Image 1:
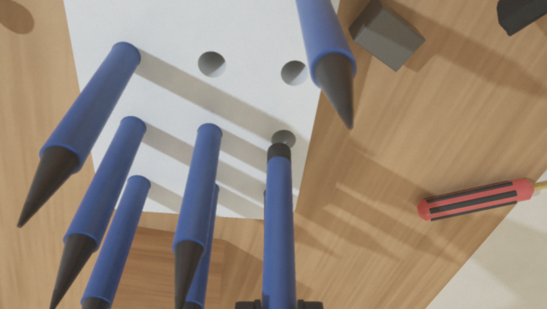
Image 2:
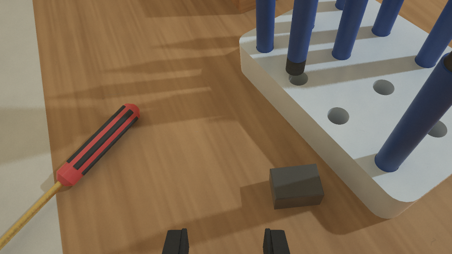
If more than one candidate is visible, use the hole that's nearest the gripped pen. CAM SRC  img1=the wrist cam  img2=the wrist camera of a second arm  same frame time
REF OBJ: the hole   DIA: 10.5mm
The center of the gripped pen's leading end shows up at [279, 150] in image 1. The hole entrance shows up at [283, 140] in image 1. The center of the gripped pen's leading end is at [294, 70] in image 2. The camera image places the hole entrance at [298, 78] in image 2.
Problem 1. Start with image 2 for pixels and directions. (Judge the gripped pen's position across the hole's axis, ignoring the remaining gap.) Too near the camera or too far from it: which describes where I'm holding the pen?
Too far from it.
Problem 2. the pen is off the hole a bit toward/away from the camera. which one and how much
away, 4.3 mm
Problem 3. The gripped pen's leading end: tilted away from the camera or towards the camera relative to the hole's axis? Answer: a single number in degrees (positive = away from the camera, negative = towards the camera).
-1.3
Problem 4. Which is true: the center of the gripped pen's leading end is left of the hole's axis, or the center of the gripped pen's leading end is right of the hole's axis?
Left
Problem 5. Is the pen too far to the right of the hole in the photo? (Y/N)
N
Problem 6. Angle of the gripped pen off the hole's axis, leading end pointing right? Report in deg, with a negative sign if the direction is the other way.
-1.3
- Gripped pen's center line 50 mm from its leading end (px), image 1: [279, 240]
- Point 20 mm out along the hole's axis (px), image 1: [285, 170]
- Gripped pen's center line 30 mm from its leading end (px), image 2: [301, 25]
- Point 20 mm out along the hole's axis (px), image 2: [302, 50]
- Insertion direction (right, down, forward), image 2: [0.09, 0.54, 0.84]
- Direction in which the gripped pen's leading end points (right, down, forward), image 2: [0.07, 0.55, 0.83]
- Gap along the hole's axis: 1.3 mm
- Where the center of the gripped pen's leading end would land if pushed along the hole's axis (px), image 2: [294, 71]
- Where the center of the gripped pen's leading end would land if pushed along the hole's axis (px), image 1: [279, 149]
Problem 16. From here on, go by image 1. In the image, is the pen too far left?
Yes
